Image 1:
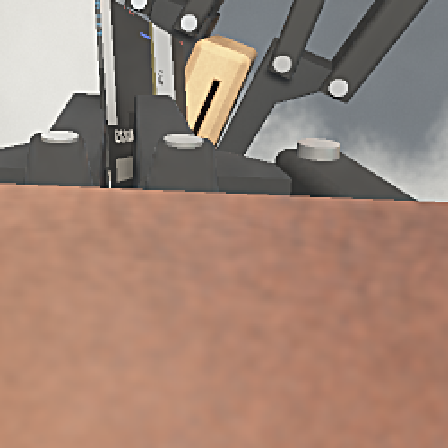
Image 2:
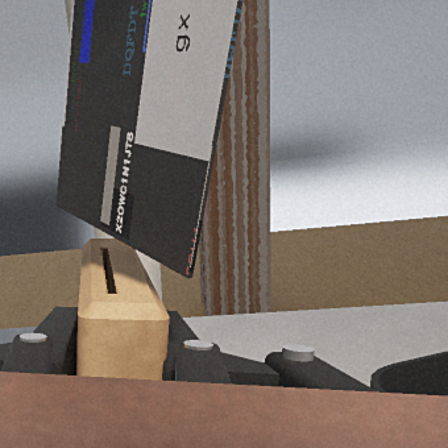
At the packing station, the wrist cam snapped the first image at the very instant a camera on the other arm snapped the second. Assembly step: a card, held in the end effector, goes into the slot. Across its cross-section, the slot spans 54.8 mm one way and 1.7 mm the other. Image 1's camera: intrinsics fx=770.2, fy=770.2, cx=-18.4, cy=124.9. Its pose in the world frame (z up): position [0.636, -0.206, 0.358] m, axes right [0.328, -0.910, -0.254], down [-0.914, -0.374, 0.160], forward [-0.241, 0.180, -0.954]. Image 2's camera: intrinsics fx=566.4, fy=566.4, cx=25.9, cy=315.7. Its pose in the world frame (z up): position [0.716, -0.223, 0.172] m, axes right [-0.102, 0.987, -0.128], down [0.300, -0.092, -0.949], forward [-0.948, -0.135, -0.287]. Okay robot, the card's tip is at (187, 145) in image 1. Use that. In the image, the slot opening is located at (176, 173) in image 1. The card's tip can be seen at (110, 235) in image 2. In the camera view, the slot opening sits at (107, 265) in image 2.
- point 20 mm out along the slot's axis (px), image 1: (165, 189)
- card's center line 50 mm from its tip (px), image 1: (150, 151)
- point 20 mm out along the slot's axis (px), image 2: (111, 173)
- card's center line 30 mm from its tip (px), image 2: (129, 75)
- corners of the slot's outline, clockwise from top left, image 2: (101, 247), (108, 247), (117, 292), (107, 292)
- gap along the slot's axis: 8.1 mm
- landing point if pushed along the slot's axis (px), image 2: (109, 274)
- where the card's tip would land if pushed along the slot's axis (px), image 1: (191, 140)

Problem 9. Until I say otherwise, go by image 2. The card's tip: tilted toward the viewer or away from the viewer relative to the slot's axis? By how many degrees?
away, 7 deg

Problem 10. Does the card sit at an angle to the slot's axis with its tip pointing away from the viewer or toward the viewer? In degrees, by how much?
away, 7 deg

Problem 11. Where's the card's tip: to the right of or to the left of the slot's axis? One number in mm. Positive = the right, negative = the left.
0.3

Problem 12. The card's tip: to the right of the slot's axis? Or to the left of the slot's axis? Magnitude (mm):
right, 0.3 mm

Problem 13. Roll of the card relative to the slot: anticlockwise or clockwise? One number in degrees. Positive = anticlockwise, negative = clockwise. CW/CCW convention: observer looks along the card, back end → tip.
27

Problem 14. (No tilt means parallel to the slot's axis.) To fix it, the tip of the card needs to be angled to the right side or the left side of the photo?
It needs to be angled to the right side.

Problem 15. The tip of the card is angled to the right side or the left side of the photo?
It is angled to the left side.

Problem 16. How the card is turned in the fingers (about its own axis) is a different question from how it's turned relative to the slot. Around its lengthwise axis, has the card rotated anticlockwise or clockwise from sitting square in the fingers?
anticlockwise

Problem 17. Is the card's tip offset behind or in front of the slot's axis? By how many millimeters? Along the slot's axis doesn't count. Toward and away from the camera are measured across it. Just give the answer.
in front, 10.0 mm

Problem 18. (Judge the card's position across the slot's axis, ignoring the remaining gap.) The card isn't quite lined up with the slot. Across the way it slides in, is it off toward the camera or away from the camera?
toward
